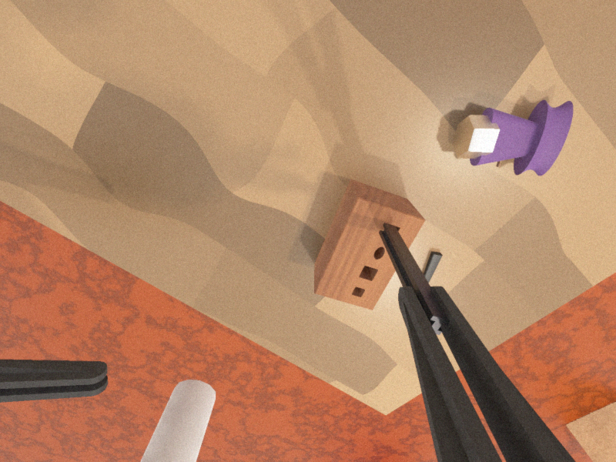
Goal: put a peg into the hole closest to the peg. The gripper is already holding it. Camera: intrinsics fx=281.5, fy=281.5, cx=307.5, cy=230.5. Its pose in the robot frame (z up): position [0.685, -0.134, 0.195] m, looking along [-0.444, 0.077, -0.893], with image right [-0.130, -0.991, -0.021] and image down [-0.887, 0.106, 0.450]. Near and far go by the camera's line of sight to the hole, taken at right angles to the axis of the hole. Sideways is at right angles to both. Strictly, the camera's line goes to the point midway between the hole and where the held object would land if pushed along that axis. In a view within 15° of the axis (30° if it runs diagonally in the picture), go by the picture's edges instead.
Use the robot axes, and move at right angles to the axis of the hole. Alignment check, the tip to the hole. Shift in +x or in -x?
-x
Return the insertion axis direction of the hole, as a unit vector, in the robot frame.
[0.00, 0.00, -1.00]
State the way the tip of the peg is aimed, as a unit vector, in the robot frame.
[0.00, 0.00, -1.00]
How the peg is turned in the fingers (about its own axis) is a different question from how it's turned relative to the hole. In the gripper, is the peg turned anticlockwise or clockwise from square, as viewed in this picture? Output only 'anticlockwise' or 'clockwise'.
clockwise
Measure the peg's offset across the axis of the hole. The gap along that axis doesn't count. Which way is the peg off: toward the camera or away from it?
Toward the camera, 4.1 mm.
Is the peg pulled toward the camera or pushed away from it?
pulled
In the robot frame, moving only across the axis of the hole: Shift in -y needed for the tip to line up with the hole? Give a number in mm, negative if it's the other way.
3.2
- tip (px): (386, 229)
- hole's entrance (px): (391, 231)
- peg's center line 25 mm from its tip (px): (397, 250)
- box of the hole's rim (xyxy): [382, 223, 399, 238]
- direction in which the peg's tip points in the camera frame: [0.02, -0.45, 0.89]
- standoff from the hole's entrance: 2.9 mm
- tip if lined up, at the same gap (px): (392, 233)
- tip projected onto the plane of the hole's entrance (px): (385, 227)
